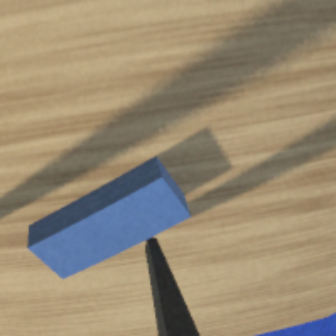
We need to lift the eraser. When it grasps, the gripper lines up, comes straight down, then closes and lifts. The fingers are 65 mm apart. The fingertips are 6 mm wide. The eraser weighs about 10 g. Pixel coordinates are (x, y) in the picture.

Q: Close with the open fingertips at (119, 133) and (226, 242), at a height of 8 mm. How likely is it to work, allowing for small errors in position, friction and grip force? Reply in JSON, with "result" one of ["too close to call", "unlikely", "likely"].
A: {"result": "too close to call"}
